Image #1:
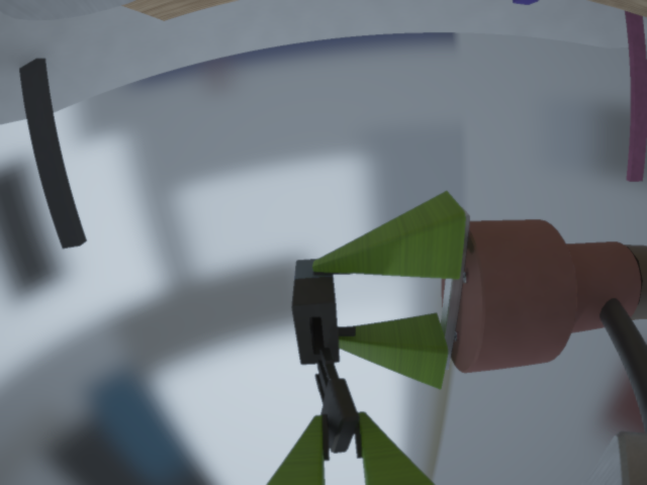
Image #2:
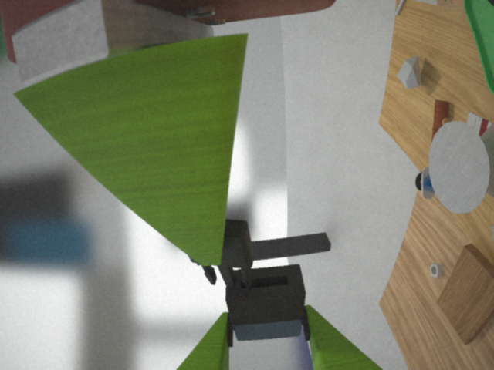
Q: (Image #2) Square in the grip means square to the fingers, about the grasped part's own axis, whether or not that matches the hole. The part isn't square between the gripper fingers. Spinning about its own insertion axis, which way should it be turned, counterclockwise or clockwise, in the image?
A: counterclockwise
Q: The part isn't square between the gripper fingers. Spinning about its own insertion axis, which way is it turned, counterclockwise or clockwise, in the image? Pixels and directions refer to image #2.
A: clockwise
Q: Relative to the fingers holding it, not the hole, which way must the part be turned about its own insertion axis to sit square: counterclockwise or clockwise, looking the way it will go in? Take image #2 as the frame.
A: Counterclockwise
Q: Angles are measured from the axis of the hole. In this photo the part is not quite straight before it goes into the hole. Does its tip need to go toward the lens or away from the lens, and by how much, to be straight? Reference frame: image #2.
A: Toward the lens, 10°
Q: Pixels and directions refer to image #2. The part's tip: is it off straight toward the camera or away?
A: Away, by 10°.
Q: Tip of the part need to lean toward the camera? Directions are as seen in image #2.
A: Yes
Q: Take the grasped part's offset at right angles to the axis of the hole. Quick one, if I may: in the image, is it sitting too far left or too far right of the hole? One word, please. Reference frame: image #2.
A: left
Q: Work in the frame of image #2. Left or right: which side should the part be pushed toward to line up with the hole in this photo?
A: right
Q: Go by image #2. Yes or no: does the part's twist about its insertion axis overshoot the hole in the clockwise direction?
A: Yes
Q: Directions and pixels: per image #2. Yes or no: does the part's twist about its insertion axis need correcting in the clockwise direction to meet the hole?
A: No
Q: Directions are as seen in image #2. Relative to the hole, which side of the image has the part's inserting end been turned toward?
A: Right
